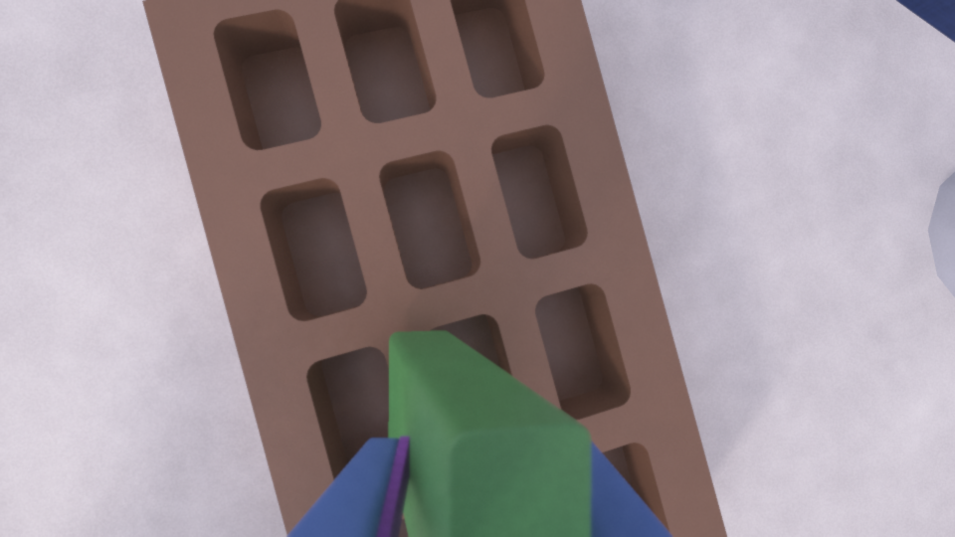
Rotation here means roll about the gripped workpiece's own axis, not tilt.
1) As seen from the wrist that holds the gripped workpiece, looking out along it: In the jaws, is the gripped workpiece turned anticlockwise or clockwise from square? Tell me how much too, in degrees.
0 deg
